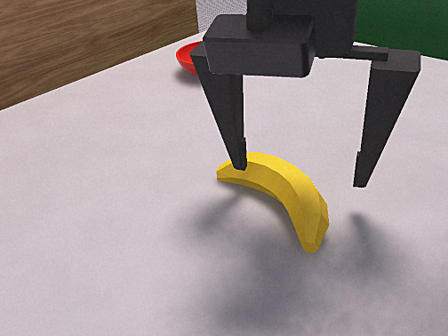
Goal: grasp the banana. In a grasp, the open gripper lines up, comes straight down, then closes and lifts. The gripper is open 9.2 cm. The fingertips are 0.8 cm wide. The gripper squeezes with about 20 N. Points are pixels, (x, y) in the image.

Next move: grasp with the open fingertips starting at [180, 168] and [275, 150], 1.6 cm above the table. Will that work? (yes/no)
no
